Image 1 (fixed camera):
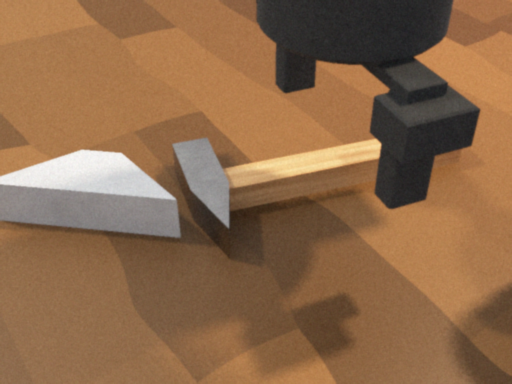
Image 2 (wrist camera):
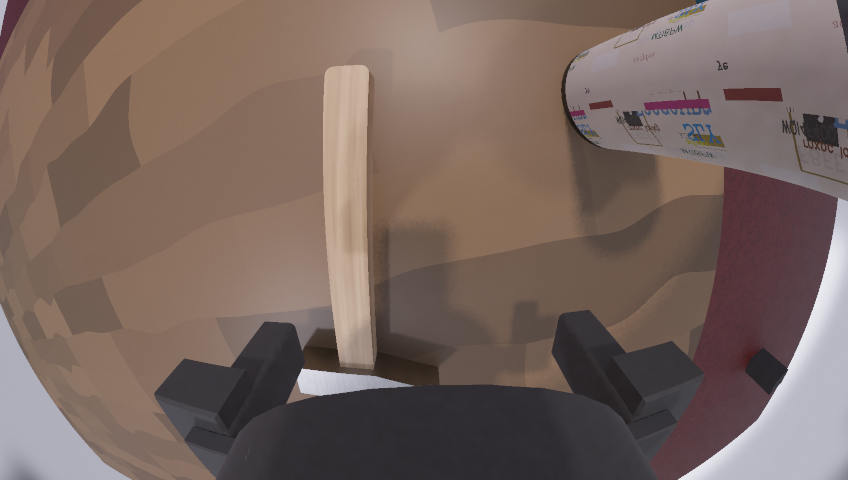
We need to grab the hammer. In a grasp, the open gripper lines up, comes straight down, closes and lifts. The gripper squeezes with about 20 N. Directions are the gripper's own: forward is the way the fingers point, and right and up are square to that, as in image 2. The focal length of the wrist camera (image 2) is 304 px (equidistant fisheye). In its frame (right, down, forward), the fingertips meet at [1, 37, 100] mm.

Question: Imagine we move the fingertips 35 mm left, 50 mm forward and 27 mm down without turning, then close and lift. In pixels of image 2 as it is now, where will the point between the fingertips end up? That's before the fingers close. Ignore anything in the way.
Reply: [361, 328]

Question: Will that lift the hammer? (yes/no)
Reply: yes

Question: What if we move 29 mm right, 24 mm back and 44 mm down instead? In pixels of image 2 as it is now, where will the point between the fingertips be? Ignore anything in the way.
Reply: [508, 461]

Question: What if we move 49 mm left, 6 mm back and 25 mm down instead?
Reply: [306, 400]
